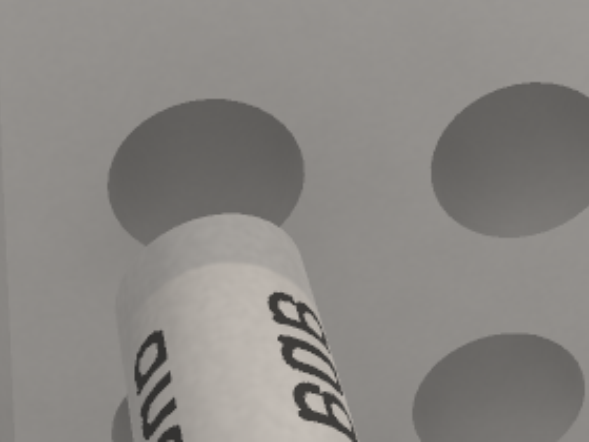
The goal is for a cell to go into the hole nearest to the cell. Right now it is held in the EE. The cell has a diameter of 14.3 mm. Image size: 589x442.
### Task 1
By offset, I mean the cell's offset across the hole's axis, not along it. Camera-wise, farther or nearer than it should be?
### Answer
Farther
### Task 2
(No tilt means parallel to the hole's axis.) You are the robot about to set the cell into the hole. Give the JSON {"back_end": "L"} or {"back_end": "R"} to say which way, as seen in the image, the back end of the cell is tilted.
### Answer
{"back_end": "R"}
